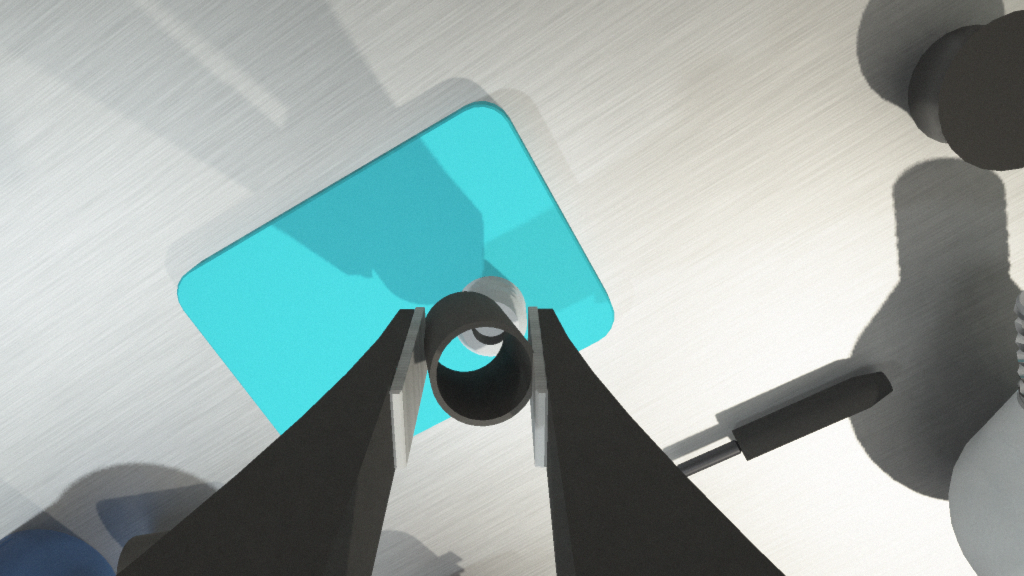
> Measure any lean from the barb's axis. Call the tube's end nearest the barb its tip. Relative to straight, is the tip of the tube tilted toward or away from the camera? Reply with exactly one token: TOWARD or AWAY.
AWAY

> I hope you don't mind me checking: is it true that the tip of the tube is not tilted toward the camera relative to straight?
Yes

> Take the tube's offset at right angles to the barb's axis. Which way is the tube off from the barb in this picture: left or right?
left

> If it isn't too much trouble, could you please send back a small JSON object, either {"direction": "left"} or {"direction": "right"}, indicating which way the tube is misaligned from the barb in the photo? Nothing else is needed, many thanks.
{"direction": "left"}

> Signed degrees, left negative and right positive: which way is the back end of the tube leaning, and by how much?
+7.8°

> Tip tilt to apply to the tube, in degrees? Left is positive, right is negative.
-7.8°

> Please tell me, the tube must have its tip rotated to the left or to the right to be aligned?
To the right.
